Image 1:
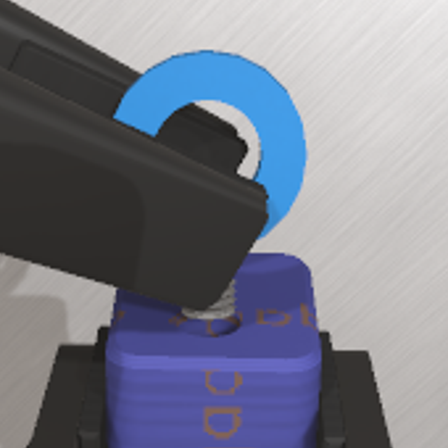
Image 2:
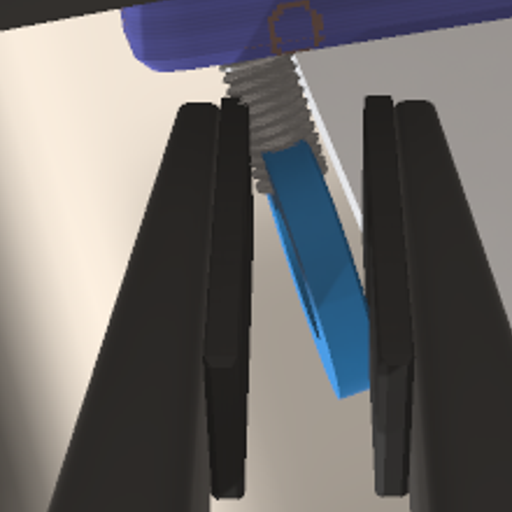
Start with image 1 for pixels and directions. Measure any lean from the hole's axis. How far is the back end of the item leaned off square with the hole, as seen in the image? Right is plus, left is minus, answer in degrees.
-2°
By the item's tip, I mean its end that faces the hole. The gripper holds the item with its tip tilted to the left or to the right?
The tip is tilted to the right.
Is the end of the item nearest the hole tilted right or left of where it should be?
right
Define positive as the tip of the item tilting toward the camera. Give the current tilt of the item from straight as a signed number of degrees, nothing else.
9
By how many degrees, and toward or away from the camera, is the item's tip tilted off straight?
9 degrees, toward the camera.
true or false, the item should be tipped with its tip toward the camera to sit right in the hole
false
